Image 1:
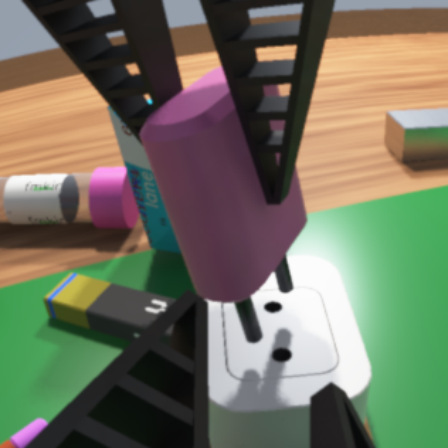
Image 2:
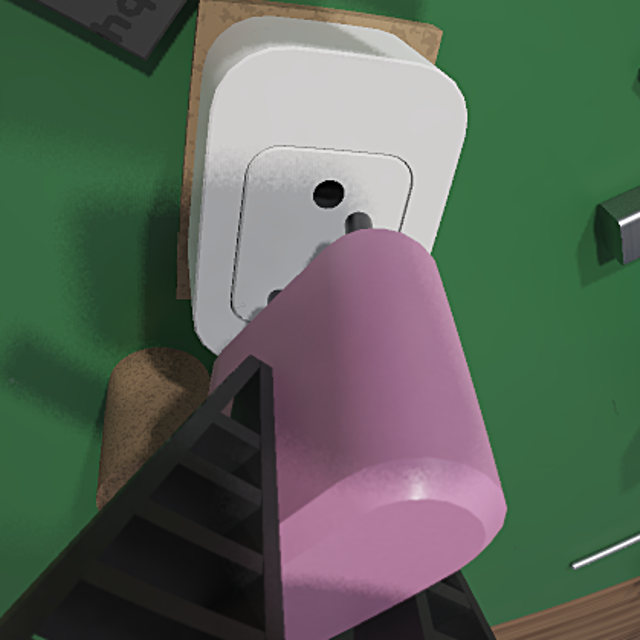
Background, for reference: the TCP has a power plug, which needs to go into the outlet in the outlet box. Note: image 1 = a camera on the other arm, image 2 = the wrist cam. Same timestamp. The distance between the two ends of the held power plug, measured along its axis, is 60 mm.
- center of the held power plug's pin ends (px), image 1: (271, 313)
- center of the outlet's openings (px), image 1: (277, 329)
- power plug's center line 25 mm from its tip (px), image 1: (248, 232)
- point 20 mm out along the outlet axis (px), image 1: (276, 267)
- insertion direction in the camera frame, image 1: [0.03, 0.78, 0.63]
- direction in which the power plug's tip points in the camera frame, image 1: [0.22, 0.76, 0.62]
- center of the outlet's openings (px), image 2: (319, 244)
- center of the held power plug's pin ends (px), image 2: (317, 261)
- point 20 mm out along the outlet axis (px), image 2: (346, 314)
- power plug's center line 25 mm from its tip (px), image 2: (321, 358)
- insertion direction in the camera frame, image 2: [-0.19, -0.65, 0.73]
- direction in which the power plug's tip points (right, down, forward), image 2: [-0.01, -0.63, 0.78]
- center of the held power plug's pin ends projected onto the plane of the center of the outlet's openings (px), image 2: (311, 243)
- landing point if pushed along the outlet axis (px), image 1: (271, 330)
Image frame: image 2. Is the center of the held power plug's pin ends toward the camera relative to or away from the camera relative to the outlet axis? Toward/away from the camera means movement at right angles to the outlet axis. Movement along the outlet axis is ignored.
toward
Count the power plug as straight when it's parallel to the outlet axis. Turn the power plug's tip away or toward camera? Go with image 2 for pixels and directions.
toward
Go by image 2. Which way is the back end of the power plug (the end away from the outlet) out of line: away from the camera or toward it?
Toward it
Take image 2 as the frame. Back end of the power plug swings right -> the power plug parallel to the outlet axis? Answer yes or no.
yes
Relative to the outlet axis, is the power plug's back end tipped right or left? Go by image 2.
left
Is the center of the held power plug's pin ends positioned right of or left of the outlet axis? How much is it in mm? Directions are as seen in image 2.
left, 1 mm
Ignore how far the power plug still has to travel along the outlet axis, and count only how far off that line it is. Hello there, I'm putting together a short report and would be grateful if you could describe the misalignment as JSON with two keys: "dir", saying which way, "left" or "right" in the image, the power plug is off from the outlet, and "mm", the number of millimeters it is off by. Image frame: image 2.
{"dir": "left", "mm": 1}
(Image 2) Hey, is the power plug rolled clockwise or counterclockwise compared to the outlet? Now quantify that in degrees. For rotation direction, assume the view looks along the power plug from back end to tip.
clockwise, 32°
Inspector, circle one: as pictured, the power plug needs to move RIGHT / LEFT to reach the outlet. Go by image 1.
Right
